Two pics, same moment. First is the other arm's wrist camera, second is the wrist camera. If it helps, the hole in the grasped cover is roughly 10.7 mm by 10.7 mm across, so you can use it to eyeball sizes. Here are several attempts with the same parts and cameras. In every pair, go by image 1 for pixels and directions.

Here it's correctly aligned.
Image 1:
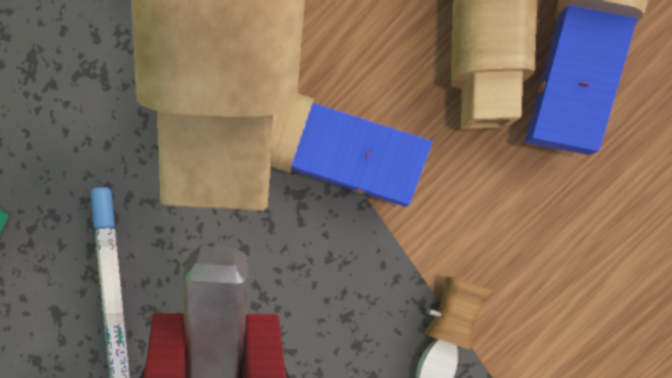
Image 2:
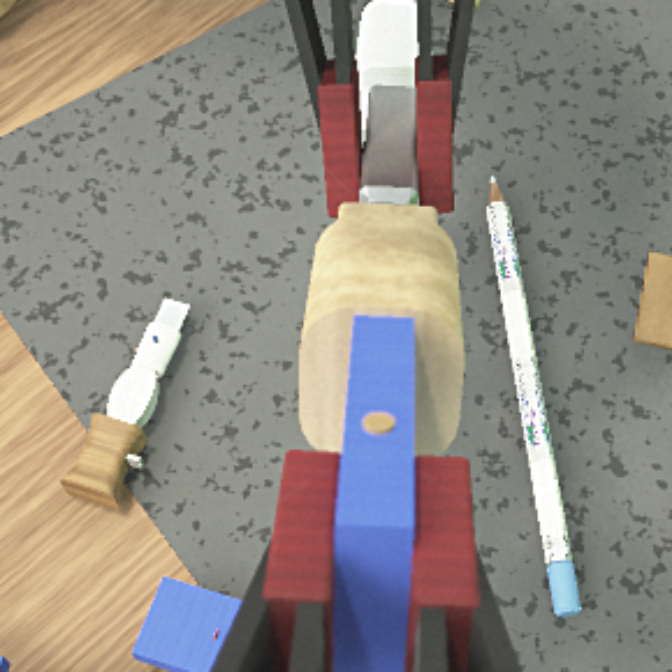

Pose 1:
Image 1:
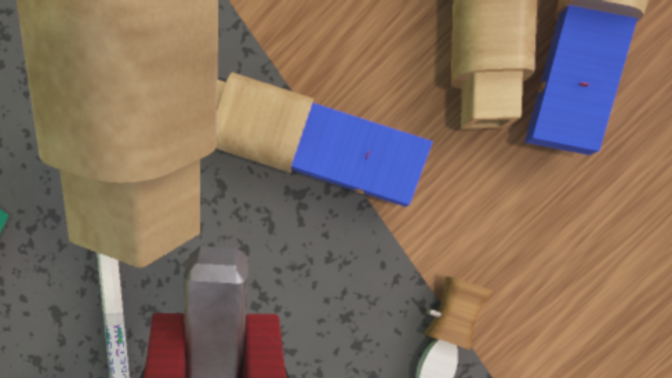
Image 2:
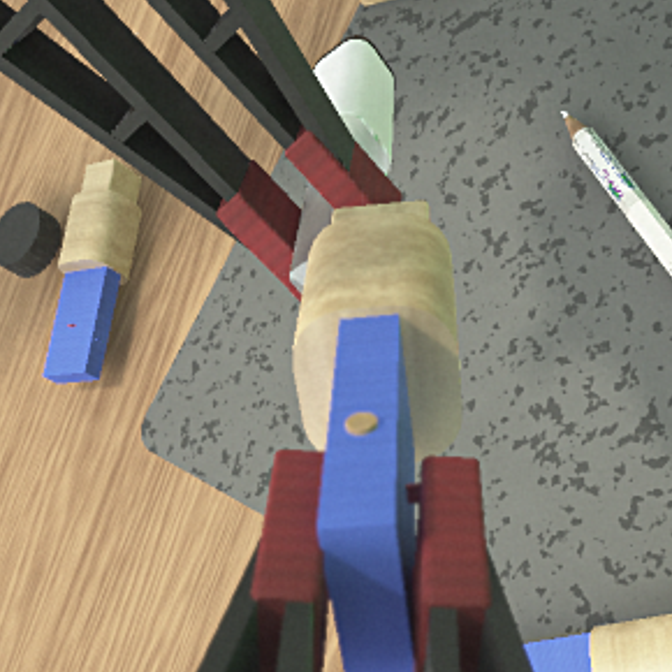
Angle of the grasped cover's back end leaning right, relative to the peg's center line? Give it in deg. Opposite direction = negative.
0
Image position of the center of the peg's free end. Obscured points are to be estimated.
(216, 255)
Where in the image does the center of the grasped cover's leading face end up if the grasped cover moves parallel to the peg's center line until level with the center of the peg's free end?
(136, 253)

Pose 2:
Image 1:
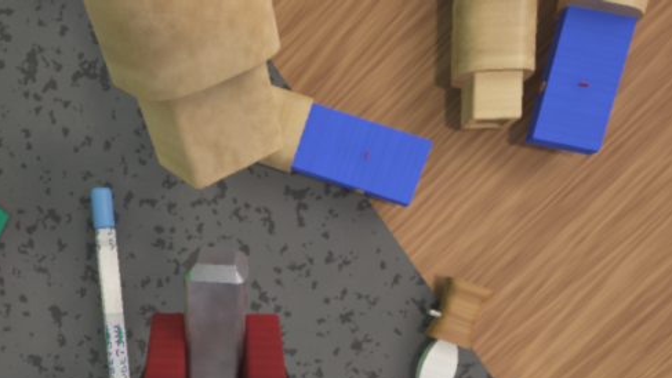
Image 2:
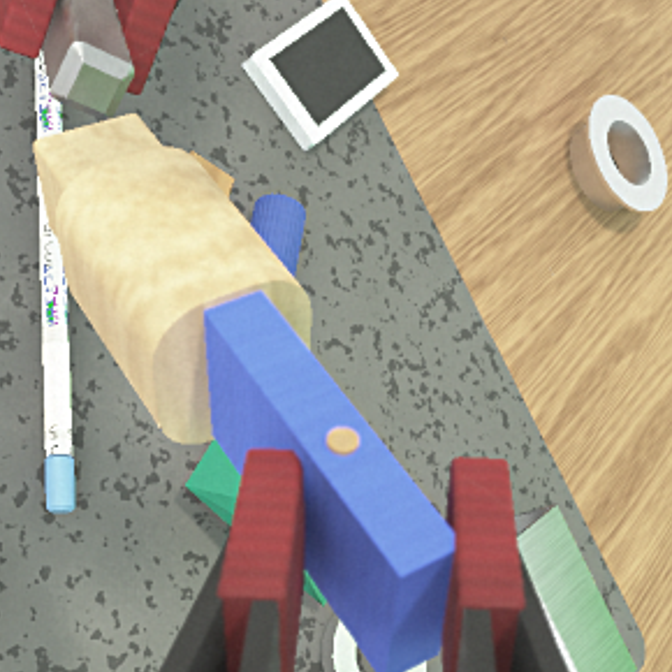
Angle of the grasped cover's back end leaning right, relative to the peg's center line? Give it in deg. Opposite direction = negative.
-16
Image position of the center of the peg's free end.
(216, 255)
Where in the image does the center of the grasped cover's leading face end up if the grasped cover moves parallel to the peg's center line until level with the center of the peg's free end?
(218, 241)

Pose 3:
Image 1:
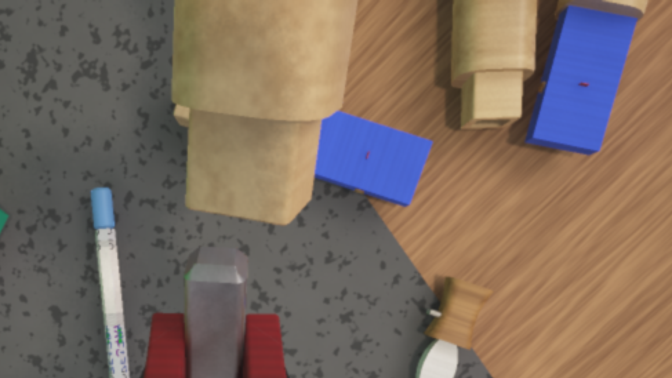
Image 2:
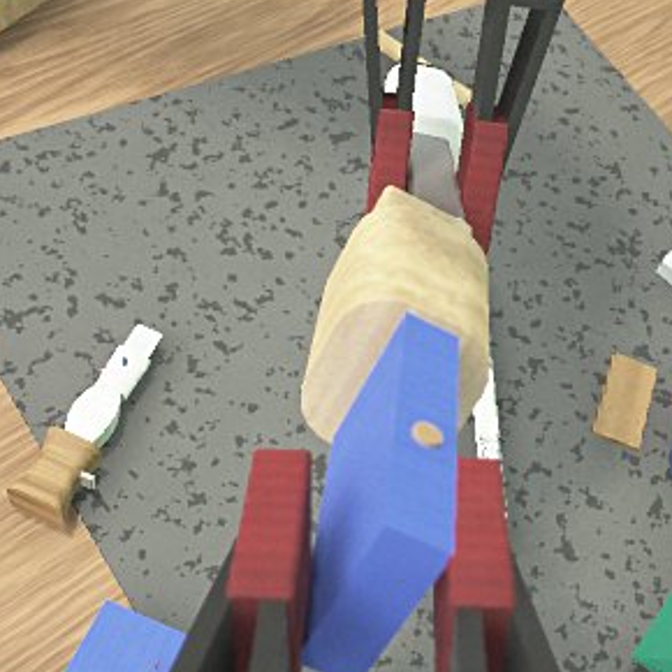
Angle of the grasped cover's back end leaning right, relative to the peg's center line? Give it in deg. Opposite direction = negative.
3
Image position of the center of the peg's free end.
(216, 255)
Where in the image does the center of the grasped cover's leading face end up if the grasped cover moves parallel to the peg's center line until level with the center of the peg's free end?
(247, 265)

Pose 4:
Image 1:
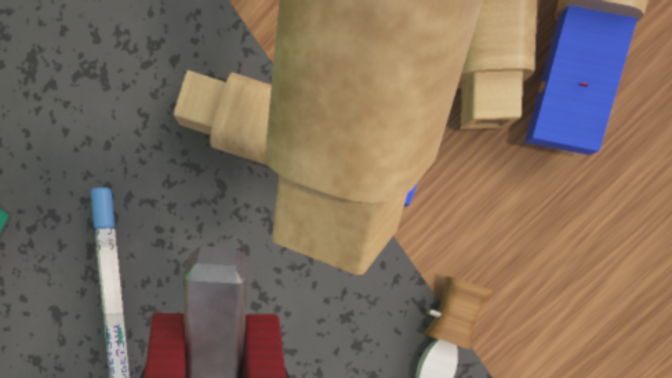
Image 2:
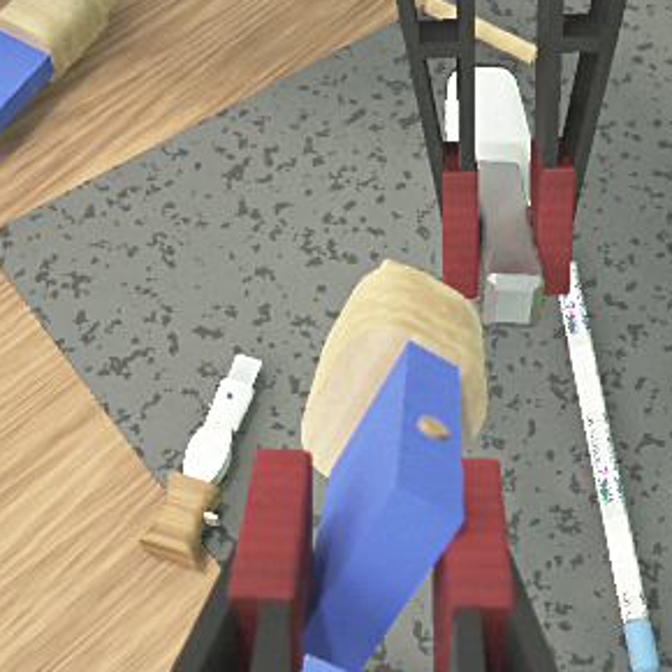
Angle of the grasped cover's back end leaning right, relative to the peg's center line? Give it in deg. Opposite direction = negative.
2
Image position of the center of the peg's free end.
(216, 255)
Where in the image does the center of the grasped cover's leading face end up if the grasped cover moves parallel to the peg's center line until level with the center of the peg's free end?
(332, 260)

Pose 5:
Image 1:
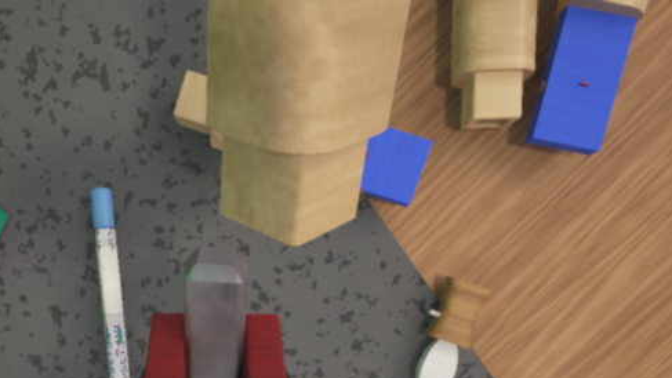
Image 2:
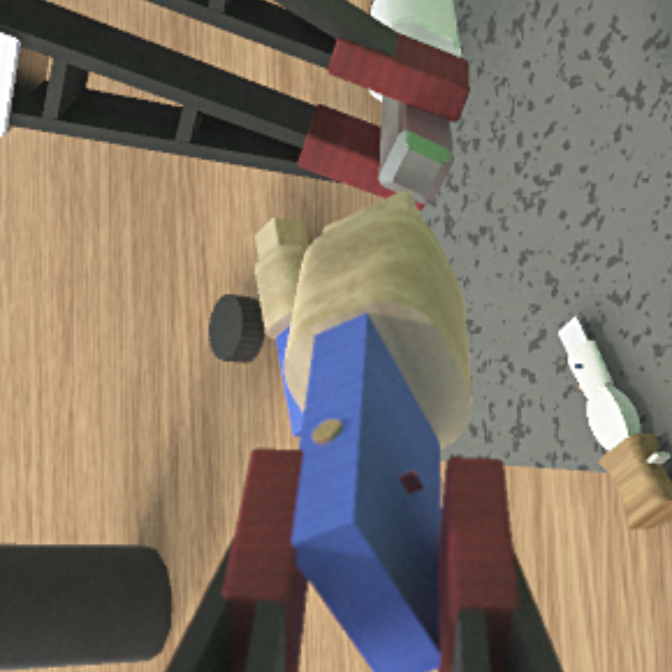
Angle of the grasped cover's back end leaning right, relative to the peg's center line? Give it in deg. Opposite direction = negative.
1
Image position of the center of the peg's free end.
(216, 255)
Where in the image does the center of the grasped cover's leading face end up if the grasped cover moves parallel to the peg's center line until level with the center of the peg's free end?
(284, 260)
